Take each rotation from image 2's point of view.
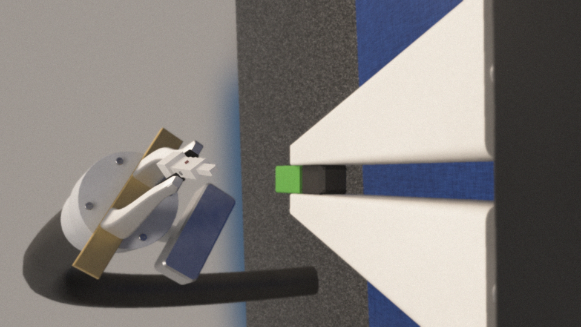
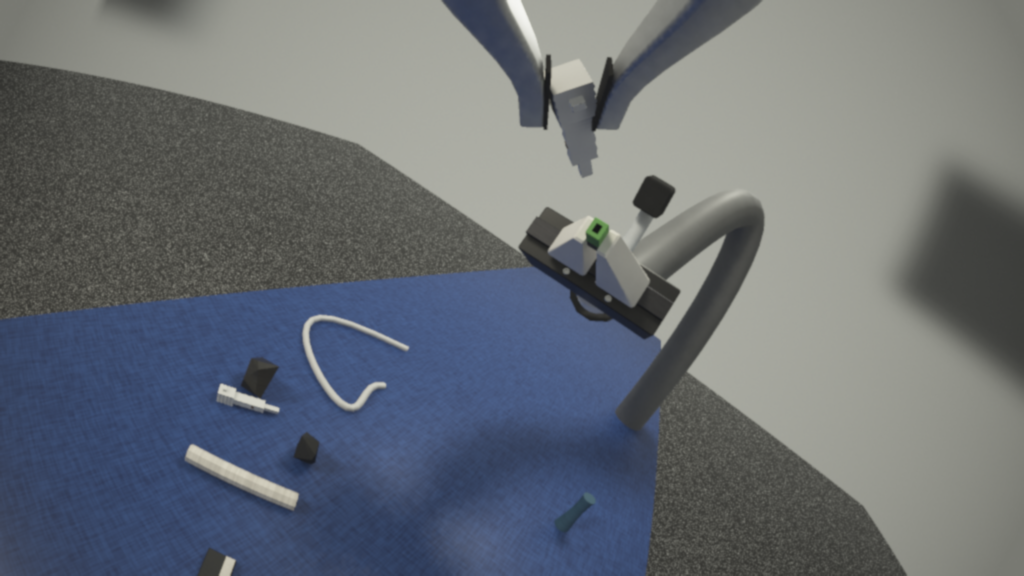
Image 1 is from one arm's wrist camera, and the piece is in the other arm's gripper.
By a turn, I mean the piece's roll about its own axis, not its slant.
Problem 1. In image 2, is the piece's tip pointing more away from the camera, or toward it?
Away

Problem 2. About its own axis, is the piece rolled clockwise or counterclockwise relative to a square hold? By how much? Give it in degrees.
18 degrees counterclockwise

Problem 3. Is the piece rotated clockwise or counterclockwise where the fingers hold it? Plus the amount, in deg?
18 degrees counterclockwise
